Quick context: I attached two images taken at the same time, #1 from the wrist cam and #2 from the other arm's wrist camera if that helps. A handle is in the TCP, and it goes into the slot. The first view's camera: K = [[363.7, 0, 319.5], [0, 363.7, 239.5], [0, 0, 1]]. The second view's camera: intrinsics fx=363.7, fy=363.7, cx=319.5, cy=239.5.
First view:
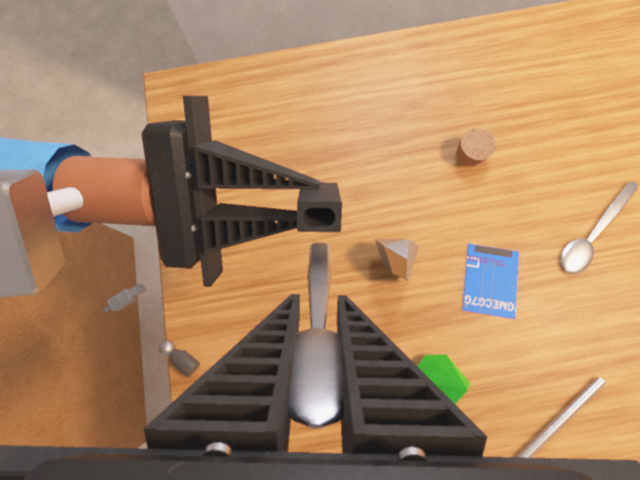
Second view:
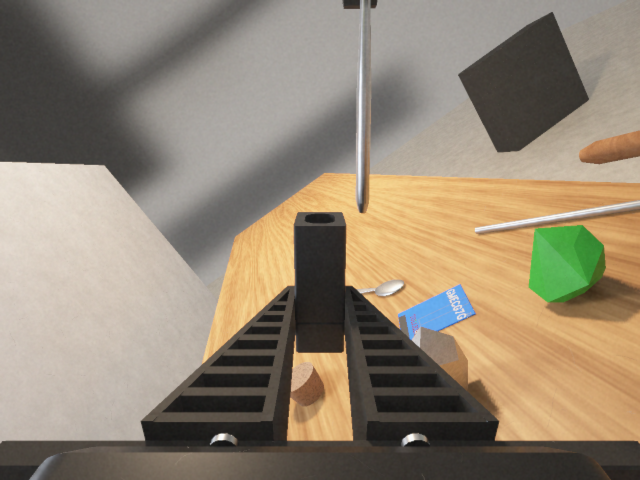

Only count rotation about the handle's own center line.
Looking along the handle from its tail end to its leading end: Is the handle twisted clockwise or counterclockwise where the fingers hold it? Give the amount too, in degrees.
0°
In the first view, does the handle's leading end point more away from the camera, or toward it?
Away
